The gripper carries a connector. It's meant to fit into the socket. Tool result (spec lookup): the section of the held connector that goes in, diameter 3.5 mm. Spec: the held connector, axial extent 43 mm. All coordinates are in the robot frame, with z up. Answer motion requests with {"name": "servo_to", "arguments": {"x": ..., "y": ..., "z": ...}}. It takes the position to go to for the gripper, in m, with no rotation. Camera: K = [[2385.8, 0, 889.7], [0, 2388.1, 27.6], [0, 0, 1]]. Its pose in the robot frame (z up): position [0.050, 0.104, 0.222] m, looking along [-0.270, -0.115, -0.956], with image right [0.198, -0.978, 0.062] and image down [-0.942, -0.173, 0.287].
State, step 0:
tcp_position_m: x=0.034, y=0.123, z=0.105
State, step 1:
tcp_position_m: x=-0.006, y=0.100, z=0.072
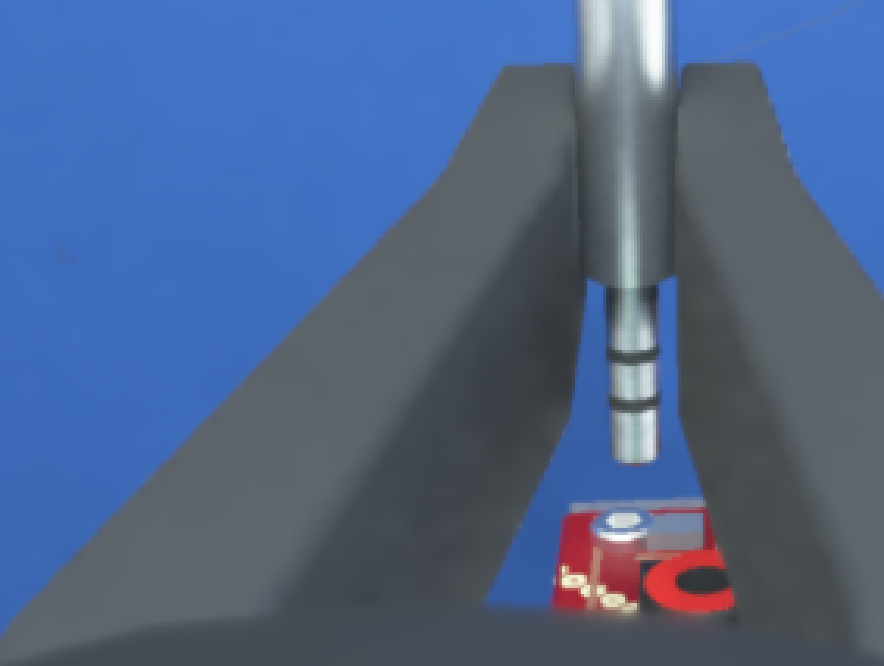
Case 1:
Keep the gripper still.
{"name": "servo_to", "arguments": {"x": -0.006, "y": 0.100, "z": 0.072}}

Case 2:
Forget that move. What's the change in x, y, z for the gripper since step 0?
x=-0.040, y=-0.023, z=-0.033
